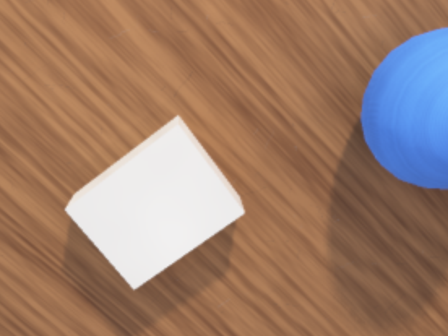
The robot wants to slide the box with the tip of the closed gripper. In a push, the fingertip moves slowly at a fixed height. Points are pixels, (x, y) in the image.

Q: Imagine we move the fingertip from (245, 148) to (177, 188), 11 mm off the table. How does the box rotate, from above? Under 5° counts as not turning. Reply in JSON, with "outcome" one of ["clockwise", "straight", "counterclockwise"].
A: {"outcome": "straight"}
